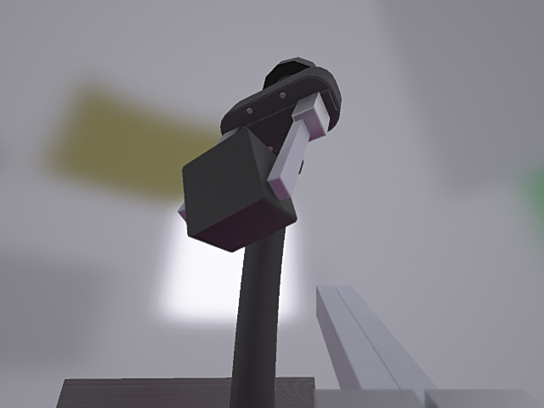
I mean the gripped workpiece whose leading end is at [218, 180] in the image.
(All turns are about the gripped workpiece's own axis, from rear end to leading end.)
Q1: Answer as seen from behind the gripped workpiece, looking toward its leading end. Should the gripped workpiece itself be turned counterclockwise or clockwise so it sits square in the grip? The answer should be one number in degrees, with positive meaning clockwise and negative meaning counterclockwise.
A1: -12

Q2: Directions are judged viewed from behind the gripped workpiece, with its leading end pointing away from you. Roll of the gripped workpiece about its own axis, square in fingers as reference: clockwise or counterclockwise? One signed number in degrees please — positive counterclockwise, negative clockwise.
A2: -12
